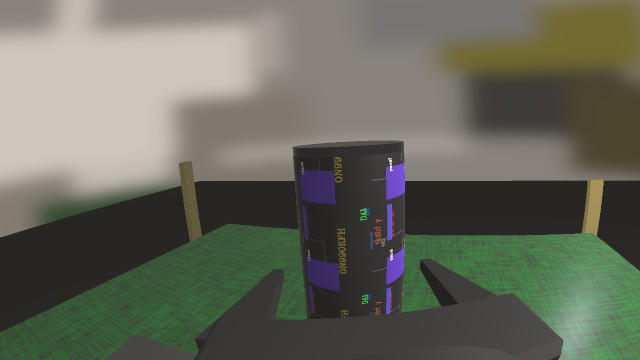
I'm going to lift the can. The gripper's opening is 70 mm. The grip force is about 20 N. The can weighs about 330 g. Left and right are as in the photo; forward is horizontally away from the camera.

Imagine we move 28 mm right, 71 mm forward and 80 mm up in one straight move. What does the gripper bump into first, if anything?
The can

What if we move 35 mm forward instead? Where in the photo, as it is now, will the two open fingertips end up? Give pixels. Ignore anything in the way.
[290, 247] and [402, 240]
